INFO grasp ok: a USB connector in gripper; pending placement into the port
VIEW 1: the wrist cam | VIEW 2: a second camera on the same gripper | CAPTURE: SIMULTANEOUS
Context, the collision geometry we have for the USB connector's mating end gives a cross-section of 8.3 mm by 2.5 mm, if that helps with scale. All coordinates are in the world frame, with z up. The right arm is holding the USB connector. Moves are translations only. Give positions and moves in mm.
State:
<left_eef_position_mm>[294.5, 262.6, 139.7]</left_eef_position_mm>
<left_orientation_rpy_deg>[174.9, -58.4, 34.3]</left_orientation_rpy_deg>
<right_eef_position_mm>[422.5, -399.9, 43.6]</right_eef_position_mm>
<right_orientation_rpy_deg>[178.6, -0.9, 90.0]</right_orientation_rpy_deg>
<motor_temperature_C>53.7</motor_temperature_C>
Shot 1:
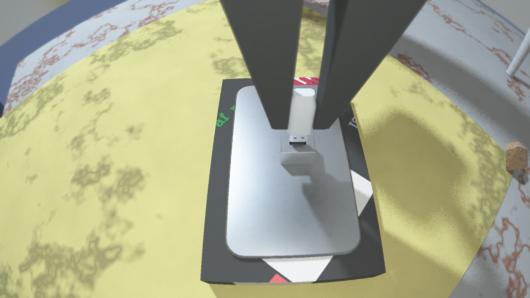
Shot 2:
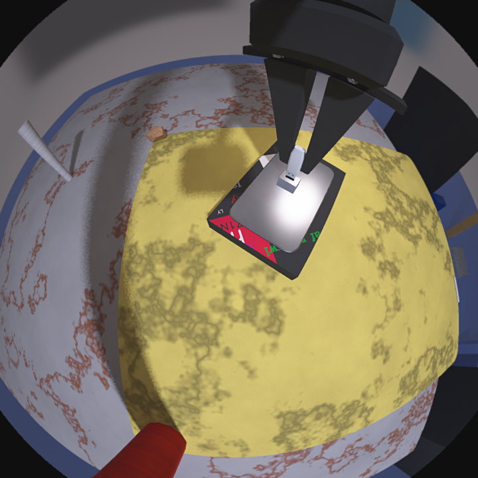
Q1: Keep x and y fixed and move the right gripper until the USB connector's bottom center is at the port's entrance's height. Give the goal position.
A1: [422.5, -399.9, 41.0]

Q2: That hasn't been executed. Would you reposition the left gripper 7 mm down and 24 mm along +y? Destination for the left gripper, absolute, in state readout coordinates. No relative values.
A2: [294.5, 286.6, 132.7]
